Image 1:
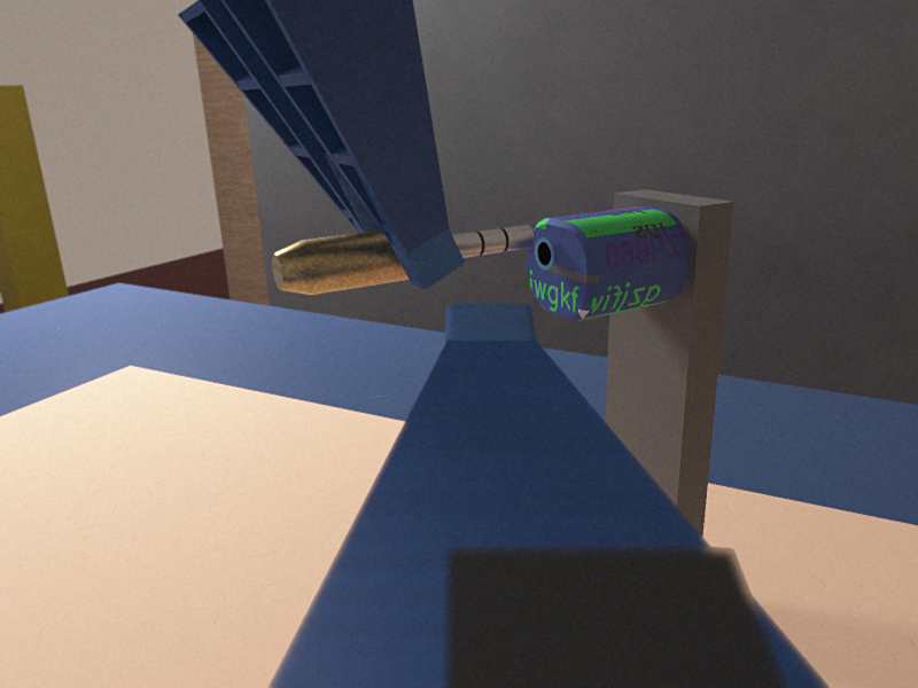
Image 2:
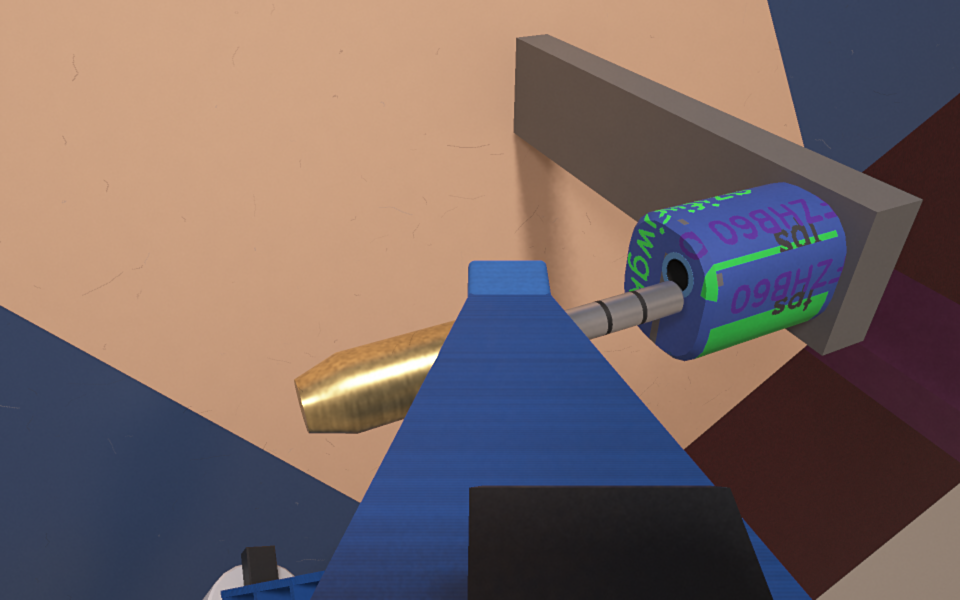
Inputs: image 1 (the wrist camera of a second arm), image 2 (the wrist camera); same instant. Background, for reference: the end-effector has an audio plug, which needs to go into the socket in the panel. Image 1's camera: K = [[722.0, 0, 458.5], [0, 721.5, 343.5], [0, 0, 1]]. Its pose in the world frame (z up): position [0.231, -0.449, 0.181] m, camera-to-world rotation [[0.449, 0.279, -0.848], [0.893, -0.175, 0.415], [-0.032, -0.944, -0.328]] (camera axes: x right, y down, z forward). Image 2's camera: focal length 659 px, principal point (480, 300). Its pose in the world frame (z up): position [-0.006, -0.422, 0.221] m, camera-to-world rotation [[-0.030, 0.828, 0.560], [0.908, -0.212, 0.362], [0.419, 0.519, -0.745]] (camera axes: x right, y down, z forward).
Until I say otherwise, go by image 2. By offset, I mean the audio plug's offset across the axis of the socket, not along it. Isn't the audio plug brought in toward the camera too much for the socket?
Yes
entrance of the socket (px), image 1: (544, 253)
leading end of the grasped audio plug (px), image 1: (530, 236)
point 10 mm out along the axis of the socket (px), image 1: (514, 258)
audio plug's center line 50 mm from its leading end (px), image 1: (360, 260)
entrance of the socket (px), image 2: (677, 275)
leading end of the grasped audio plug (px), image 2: (676, 295)
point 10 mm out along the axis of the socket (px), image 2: (635, 286)
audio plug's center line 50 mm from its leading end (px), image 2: (428, 368)
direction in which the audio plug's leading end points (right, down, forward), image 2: [0.91, -0.24, 0.34]
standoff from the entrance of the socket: 4.7 mm
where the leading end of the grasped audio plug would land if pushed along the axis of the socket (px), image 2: (696, 290)
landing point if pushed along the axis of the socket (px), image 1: (544, 234)
